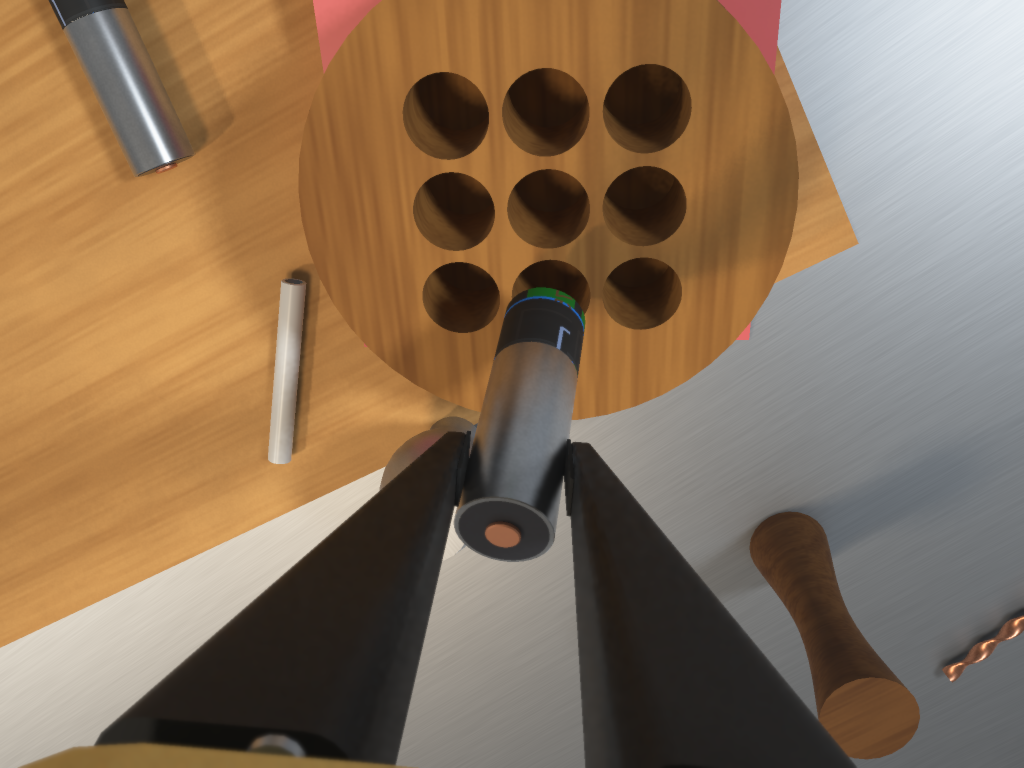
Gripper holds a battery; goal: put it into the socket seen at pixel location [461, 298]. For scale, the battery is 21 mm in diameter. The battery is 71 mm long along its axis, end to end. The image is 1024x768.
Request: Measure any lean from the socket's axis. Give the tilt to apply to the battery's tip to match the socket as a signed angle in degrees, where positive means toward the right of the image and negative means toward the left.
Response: -4°
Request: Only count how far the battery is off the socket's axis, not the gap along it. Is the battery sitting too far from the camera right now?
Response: No
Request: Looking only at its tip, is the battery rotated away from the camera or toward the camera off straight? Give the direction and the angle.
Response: Toward the camera, 13°
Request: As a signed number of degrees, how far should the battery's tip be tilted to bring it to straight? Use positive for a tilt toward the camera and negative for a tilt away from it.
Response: -13°
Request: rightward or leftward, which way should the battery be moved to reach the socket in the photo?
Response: leftward
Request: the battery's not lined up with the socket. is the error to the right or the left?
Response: to the right
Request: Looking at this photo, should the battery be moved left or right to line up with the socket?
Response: It should be moved left.
